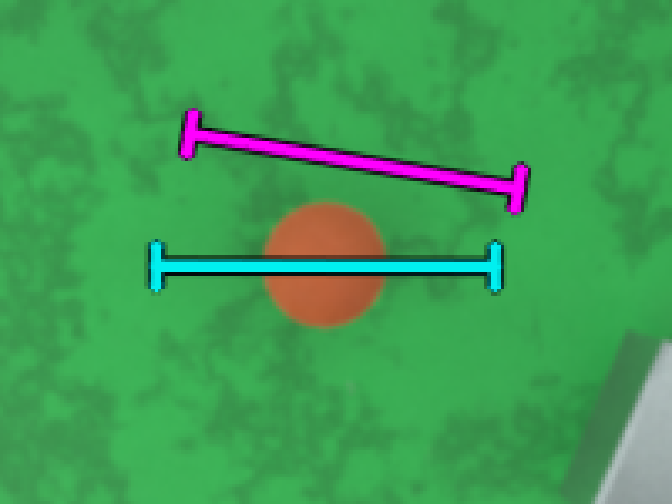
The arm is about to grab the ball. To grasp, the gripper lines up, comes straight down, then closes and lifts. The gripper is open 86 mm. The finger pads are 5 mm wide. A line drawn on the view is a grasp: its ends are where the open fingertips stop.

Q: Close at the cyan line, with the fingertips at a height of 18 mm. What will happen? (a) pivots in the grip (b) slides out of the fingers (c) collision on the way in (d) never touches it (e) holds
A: e
